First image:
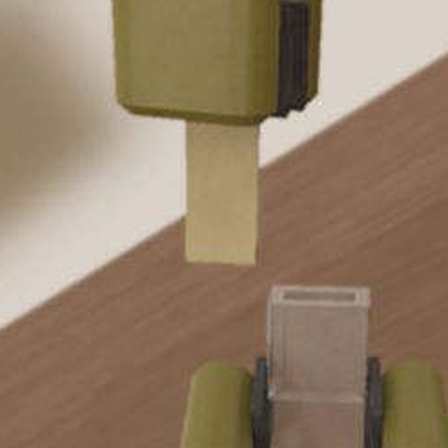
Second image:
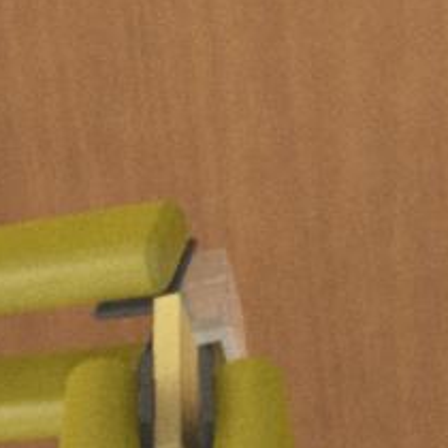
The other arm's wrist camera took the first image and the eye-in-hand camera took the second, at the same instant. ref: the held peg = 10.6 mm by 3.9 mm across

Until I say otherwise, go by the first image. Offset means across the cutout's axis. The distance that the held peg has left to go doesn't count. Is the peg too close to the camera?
Yes.
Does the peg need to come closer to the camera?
No.
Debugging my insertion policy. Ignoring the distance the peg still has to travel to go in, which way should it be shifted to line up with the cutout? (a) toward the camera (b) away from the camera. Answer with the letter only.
b
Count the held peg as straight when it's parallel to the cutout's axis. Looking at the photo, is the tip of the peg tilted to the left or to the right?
To the left.
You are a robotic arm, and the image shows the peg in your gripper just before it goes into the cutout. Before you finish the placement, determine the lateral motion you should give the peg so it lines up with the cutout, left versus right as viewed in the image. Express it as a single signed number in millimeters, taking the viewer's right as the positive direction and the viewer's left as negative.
+15 mm
